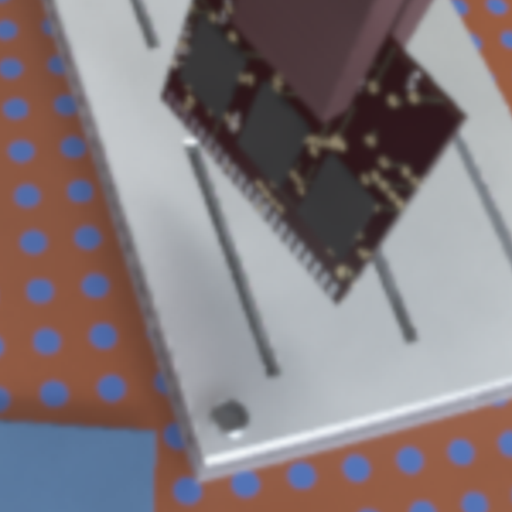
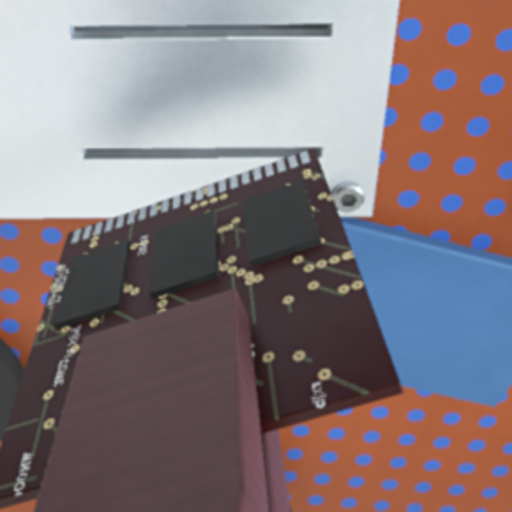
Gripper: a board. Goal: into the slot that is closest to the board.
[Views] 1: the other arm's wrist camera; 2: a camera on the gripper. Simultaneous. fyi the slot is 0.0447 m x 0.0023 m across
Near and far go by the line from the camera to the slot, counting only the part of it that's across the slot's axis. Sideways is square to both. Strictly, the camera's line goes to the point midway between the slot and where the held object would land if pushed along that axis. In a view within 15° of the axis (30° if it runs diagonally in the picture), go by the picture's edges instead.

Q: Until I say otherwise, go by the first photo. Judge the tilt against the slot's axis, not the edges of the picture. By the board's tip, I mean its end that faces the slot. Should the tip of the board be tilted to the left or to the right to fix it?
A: The tip should be tilted to the right.
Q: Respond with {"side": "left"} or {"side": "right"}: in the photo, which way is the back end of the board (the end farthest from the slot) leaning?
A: {"side": "right"}
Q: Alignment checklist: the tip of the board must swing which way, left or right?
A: right
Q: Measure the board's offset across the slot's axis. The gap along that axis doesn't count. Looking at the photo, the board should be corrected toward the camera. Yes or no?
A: Yes
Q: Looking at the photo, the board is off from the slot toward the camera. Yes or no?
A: No
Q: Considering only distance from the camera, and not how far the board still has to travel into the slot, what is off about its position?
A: It is too far from the camera
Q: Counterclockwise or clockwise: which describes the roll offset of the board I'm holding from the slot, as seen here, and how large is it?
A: Counterclockwise, 21°.
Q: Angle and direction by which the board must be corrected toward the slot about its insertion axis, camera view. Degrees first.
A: 21° clockwise
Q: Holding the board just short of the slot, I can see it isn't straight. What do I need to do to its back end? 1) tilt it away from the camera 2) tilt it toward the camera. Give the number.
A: 2
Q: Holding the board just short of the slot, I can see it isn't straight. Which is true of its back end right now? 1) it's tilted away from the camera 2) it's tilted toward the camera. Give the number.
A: 1
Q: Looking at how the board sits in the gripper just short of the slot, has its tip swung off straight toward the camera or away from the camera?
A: Its tip has swung 2° toward the camera.
